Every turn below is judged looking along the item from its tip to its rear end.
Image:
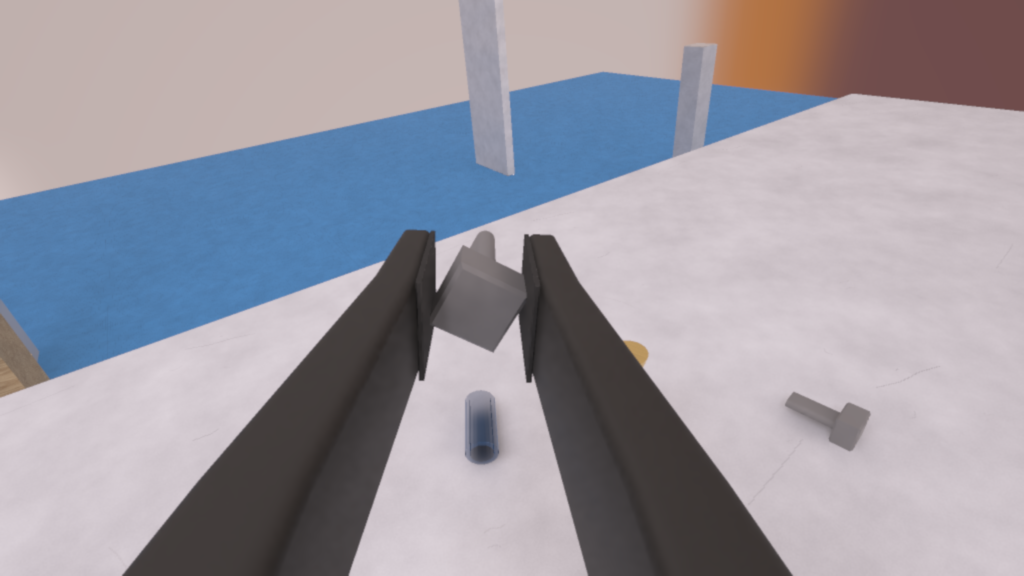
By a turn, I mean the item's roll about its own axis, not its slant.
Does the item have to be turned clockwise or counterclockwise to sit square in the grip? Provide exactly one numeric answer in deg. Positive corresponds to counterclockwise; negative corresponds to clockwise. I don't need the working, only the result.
-26

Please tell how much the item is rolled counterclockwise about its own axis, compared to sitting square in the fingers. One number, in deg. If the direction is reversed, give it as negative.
26
